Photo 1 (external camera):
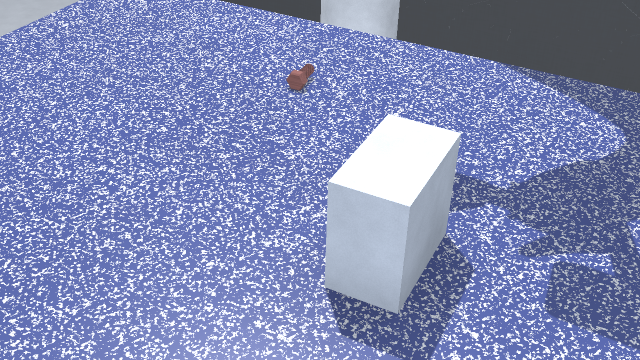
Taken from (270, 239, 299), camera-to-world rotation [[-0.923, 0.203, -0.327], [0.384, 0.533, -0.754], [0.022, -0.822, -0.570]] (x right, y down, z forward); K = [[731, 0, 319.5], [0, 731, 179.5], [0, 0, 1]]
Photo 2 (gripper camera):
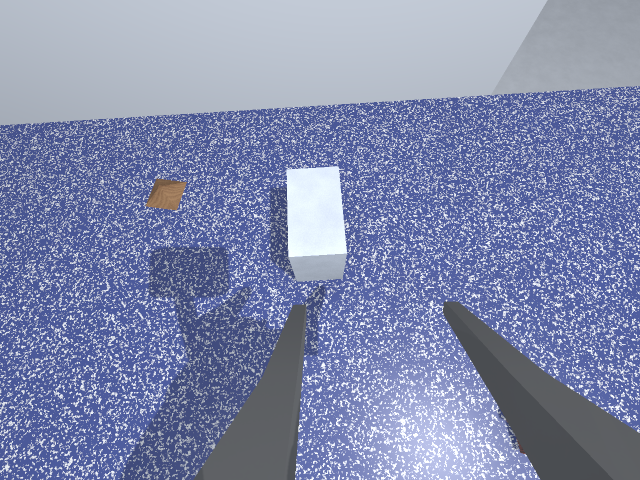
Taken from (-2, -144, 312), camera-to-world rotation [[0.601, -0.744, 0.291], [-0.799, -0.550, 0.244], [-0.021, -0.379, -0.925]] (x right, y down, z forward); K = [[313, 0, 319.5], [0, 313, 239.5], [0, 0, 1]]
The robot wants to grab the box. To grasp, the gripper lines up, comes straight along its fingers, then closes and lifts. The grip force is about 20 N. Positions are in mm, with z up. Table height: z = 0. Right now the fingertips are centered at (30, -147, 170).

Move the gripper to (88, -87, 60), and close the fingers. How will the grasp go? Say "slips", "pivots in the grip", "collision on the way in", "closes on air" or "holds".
collision on the way in
